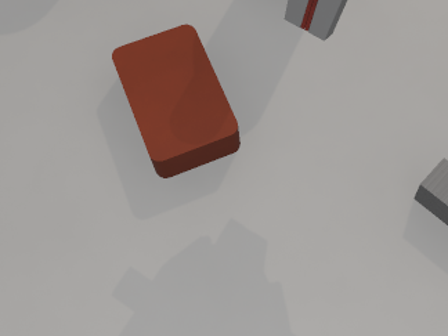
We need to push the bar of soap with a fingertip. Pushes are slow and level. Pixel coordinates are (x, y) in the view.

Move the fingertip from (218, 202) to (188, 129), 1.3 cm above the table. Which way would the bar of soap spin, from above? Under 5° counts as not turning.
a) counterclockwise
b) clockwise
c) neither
c
